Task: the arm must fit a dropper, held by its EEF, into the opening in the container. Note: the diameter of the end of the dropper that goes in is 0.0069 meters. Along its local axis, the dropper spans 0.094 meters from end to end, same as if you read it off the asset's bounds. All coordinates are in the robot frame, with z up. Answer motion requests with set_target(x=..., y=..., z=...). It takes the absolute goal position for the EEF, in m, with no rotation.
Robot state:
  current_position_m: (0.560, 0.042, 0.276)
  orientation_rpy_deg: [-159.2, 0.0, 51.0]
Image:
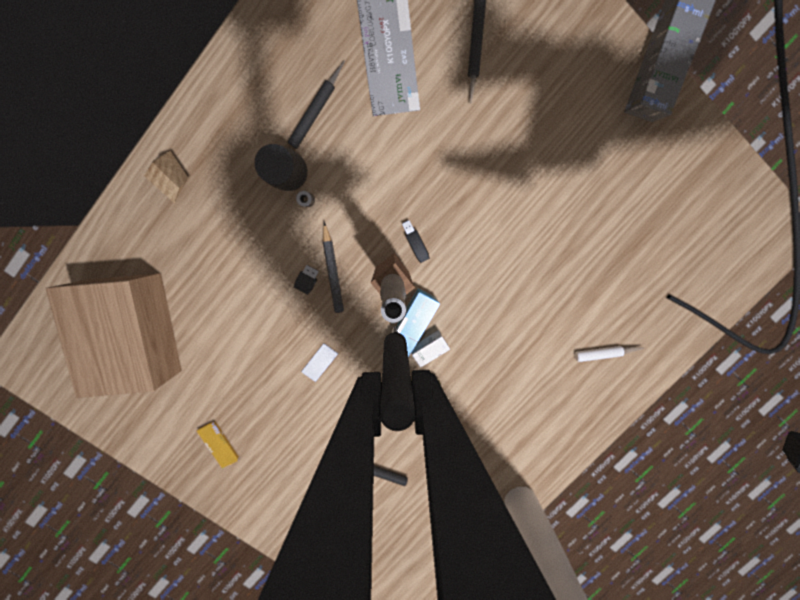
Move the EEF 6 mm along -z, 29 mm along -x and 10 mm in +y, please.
set_target(x=0.531, y=0.052, z=0.270)
